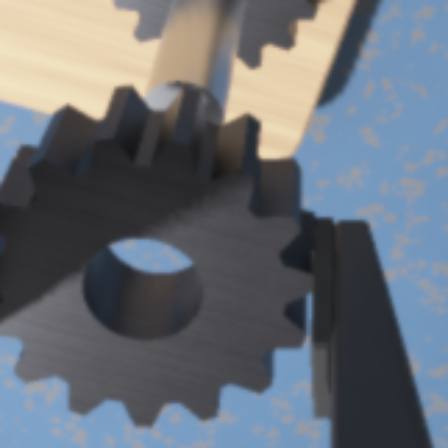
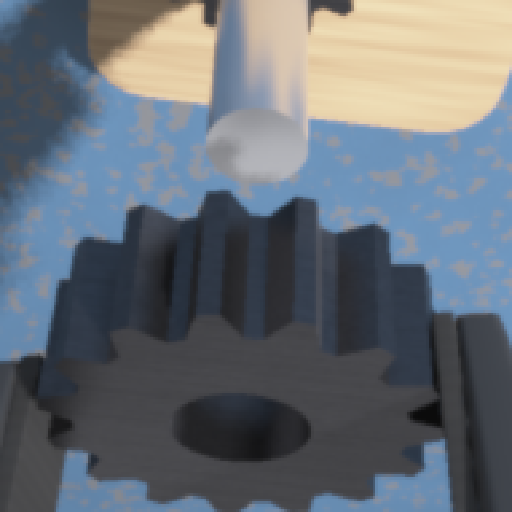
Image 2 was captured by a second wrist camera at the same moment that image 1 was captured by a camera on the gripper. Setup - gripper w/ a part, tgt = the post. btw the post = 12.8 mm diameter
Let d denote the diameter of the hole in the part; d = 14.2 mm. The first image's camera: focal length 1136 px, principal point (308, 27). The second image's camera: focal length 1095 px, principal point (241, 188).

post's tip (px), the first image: (181, 118)
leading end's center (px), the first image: (158, 226)
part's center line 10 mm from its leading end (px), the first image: (147, 271)
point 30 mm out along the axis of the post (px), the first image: (150, 245)
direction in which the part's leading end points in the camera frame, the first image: [0.01, -0.38, 0.93]
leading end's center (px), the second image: (246, 312)
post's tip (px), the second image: (256, 147)
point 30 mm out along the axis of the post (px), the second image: (248, 342)
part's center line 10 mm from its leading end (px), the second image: (241, 394)
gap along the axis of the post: 26.0 mm
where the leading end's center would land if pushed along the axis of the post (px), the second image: (253, 147)
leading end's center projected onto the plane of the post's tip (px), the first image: (183, 119)

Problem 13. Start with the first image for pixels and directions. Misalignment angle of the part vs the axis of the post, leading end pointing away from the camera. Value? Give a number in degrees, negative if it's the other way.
5
